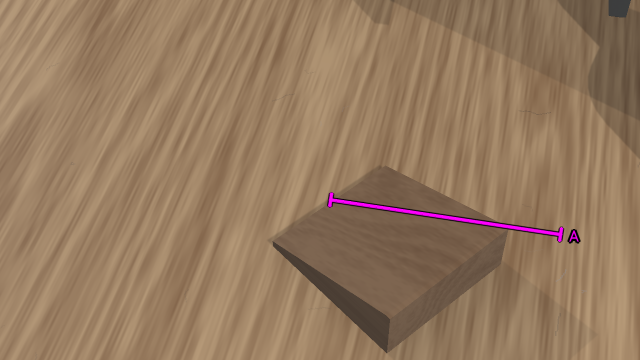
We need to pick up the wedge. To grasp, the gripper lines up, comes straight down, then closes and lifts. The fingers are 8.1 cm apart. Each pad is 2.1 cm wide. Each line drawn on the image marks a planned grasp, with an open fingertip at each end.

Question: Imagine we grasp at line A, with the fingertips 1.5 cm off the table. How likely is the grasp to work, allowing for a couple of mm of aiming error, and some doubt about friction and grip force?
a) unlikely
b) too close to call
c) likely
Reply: a

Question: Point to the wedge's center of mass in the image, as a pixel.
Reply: [401, 255]
